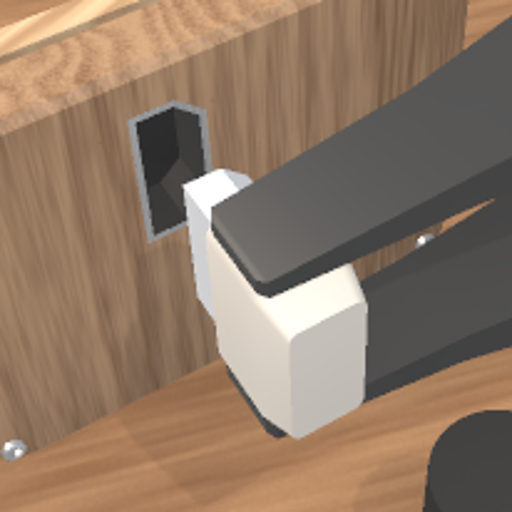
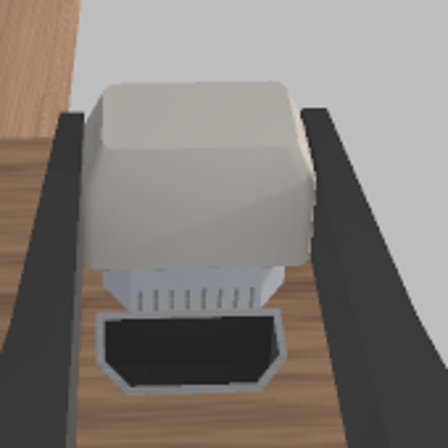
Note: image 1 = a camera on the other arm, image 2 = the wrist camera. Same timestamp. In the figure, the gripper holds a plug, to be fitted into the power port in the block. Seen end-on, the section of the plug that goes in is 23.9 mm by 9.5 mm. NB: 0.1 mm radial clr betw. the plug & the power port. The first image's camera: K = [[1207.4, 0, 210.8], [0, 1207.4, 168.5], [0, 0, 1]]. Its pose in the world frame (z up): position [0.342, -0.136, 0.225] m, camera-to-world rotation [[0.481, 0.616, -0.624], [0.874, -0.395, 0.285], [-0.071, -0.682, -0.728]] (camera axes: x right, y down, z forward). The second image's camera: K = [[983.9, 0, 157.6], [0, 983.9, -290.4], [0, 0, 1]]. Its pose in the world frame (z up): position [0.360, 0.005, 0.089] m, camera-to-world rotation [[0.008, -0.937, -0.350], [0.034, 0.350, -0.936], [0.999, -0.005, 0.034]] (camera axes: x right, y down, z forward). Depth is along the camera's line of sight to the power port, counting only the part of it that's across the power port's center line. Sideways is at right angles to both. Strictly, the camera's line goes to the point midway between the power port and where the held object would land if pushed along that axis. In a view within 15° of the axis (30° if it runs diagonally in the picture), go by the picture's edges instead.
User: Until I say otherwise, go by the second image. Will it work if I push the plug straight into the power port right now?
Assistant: Yes. It's lined up and straight, so guide it straight in.
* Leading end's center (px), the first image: (219, 228)
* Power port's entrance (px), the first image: (174, 169)
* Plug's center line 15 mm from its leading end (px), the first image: (275, 303)
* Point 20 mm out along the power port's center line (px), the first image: (243, 260)
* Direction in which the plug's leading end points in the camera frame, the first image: [-0.48, -0.62, 0.62]
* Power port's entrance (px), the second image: (191, 350)
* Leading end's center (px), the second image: (193, 279)
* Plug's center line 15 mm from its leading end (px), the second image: (195, 192)
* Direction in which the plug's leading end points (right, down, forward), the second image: [-0.01, 0.94, 0.35]
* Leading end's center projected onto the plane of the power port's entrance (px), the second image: (191, 350)
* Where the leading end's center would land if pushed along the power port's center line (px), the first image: (174, 169)
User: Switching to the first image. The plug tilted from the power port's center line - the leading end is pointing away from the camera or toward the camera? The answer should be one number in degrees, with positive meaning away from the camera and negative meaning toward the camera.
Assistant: 0
